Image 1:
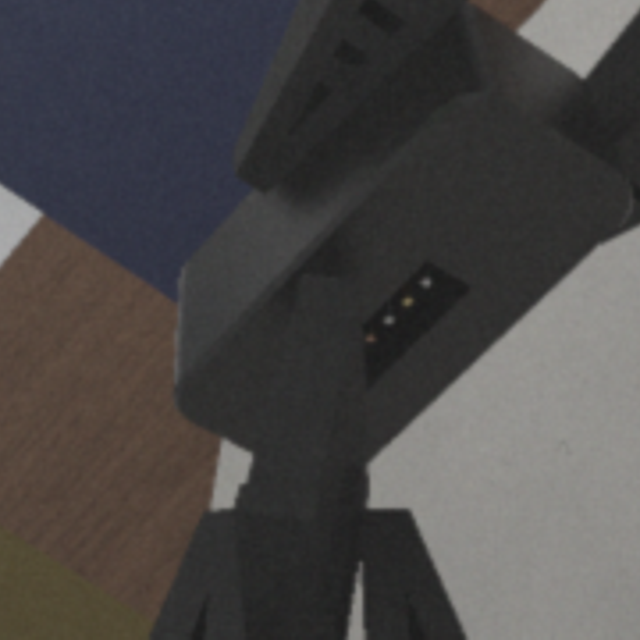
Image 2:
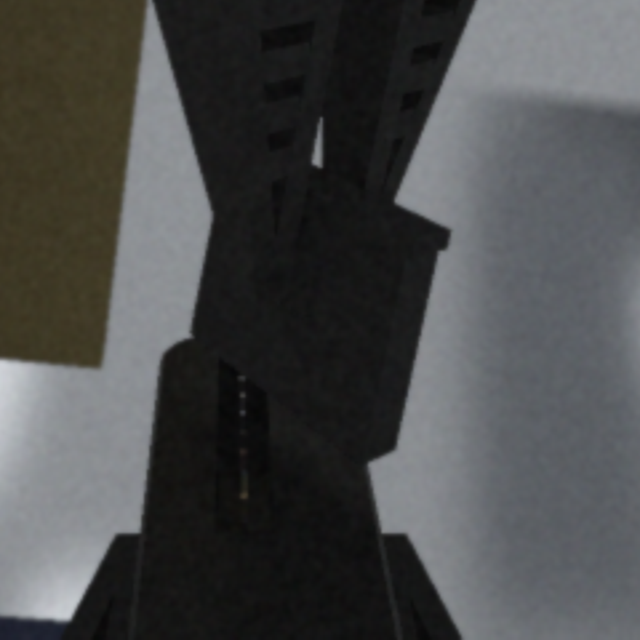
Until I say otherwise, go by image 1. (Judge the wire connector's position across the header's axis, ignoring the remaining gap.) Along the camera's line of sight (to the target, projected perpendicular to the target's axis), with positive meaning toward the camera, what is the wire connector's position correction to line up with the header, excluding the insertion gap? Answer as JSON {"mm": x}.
{"mm": -3.7}

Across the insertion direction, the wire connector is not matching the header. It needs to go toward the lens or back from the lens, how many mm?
Back from the lens, 3.7 mm.

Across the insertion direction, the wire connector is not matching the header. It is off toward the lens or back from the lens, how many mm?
Toward the lens, 3.7 mm.

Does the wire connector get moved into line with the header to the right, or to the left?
right

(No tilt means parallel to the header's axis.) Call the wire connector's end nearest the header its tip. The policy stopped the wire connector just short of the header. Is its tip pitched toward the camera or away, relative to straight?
Its tip is pitched away from the camera.

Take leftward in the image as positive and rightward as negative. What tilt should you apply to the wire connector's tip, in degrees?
14°

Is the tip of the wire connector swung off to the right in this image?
Yes.

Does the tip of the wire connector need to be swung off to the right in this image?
No.

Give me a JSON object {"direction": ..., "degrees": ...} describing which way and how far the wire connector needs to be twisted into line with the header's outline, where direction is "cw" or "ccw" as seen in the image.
{"direction": "cw", "degrees": 41}

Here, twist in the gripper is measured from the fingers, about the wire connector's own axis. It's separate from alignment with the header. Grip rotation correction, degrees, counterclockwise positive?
-2°

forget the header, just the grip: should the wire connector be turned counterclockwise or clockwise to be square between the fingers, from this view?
clockwise

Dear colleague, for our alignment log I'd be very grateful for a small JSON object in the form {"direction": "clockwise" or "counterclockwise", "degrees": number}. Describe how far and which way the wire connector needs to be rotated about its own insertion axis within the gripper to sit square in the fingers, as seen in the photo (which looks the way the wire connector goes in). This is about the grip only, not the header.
{"direction": "clockwise", "degrees": 2}
